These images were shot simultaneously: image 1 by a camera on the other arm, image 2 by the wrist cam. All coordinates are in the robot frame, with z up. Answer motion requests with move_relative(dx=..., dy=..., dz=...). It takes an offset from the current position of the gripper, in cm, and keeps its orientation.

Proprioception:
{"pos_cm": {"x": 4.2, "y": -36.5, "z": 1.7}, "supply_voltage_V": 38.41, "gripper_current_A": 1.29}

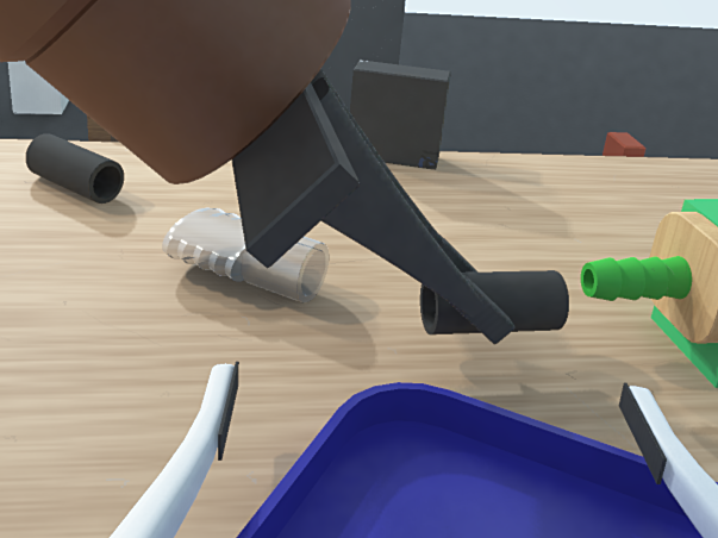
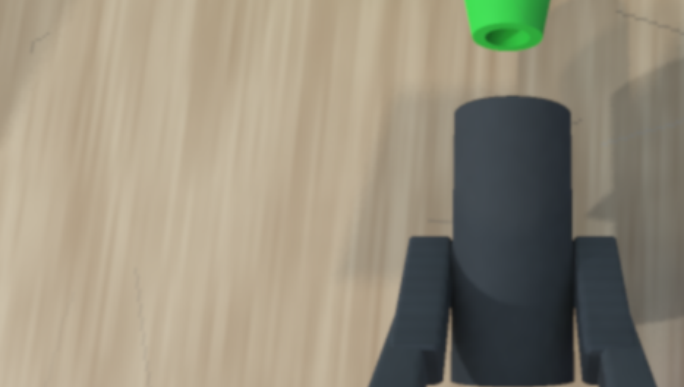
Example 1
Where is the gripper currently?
{"x": 4.2, "y": -36.5, "z": 1.7}
